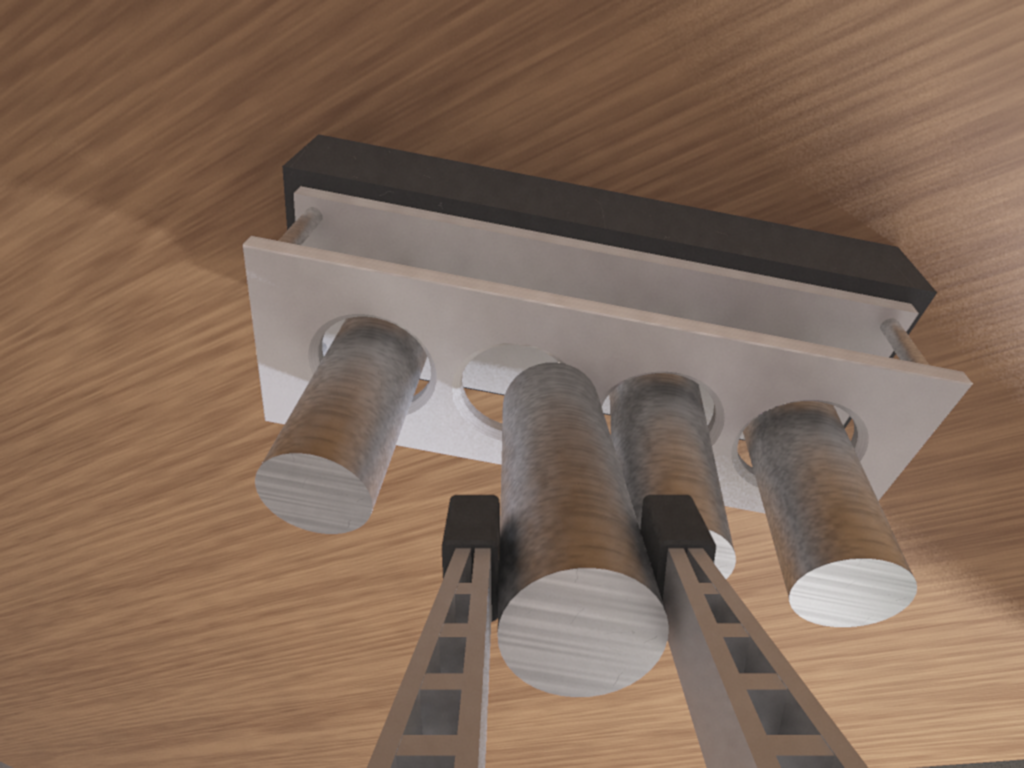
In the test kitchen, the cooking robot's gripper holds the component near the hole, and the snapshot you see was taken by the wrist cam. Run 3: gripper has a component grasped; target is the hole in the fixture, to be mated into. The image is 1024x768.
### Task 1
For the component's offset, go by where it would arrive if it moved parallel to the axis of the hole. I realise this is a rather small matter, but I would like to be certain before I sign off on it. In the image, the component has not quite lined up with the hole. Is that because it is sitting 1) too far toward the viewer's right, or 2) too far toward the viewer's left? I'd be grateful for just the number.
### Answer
1
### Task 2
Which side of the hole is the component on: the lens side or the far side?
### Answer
the lens side
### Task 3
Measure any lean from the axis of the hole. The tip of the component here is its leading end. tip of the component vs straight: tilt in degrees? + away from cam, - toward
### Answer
+15.1°
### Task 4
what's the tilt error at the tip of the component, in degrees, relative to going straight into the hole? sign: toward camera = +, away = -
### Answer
-15.1°
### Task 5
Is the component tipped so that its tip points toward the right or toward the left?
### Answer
Its tip points toward the left.
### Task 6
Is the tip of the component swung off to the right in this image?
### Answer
No.
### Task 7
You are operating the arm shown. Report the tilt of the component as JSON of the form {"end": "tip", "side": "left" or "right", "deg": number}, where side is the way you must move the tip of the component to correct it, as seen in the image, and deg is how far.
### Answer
{"end": "tip", "side": "right", "deg": 4.9}
